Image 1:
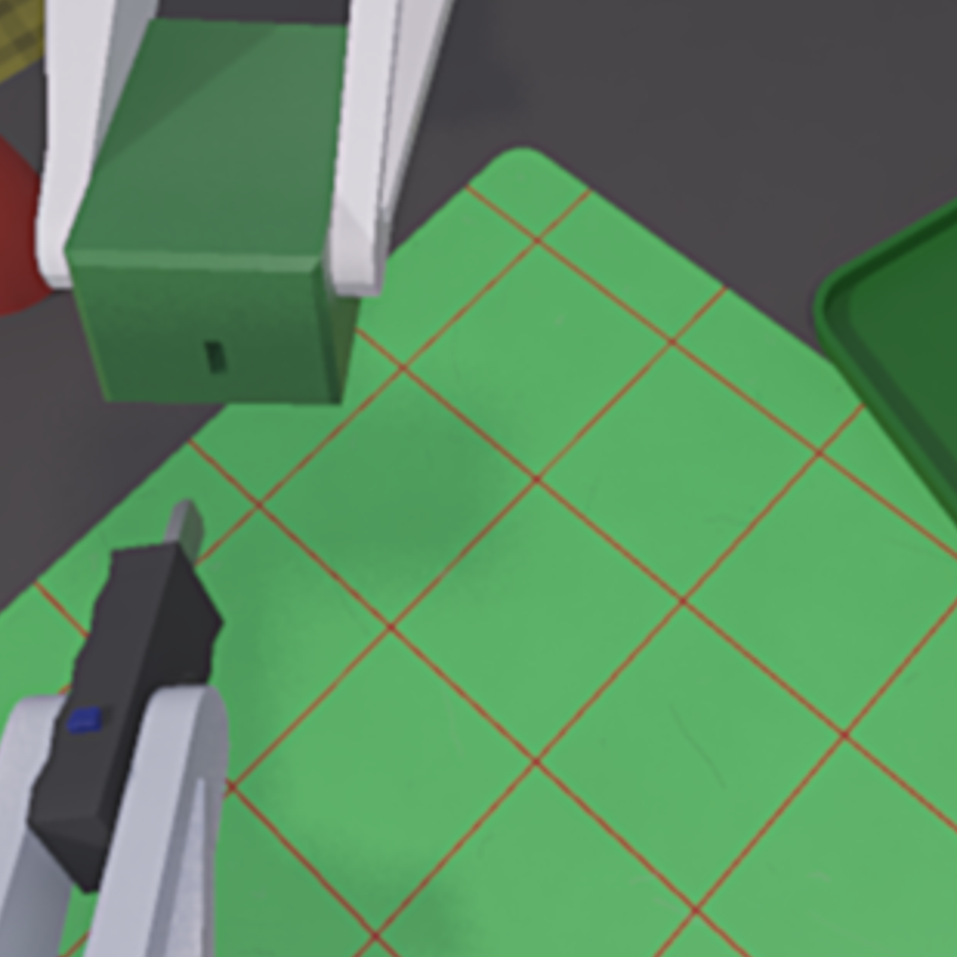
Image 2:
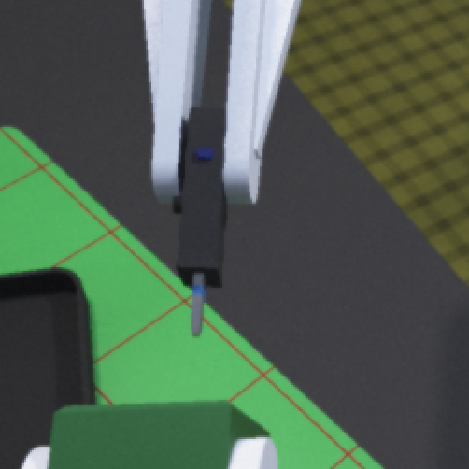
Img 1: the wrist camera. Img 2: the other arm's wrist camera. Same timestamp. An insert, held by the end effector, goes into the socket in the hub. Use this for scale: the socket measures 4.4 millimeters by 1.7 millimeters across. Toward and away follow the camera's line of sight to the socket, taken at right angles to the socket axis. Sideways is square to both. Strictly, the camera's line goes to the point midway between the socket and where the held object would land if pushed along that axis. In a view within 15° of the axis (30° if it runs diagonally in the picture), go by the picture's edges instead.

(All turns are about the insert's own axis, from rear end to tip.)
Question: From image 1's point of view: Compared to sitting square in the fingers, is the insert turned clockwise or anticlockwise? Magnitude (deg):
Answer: Anticlockwise, 7 degrees
